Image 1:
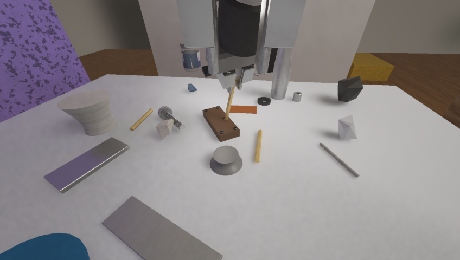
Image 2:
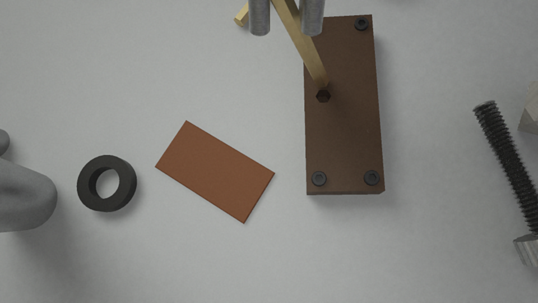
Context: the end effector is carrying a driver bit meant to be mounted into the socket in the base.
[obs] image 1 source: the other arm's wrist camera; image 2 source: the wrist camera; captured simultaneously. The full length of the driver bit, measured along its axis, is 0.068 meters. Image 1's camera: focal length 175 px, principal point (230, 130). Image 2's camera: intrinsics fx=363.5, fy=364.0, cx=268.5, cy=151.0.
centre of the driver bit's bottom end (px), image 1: (225, 119)
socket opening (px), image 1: (224, 118)
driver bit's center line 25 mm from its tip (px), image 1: (228, 106)
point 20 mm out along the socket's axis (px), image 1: (223, 107)
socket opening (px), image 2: (323, 96)
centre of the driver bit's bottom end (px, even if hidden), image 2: (322, 81)
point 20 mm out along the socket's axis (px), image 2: (325, 77)
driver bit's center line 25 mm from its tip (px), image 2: (309, 56)
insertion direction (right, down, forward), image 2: [0.10, 0.23, 0.97]
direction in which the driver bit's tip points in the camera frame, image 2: [0.33, 0.23, 0.91]
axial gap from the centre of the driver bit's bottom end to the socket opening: 0.9 mm
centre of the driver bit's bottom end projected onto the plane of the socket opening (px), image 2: (322, 82)
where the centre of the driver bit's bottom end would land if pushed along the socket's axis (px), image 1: (225, 120)

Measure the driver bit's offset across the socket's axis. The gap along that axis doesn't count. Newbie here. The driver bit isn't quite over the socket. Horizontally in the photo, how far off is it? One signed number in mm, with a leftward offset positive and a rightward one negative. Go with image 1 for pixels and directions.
-2.9 mm

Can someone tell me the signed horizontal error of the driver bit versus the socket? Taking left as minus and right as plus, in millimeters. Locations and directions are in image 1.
+2.9 mm

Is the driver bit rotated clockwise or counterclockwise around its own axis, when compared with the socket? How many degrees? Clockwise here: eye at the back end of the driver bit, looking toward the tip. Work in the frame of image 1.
0°

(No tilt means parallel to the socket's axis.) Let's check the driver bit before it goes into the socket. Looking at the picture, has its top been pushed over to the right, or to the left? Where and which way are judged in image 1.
Right

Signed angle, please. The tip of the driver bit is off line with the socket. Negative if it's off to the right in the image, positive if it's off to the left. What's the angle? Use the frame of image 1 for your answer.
13°

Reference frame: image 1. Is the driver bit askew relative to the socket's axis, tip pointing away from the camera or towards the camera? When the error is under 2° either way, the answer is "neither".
towards

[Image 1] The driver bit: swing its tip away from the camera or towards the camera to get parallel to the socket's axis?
away

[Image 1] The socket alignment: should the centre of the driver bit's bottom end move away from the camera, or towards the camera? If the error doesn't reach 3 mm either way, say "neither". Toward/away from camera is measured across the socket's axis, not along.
away

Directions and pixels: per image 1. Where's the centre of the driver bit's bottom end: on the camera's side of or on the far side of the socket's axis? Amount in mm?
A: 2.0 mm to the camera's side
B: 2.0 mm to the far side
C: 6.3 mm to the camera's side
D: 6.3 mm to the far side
C

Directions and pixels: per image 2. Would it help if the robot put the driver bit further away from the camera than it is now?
No

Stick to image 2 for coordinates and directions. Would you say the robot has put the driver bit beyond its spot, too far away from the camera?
Yes
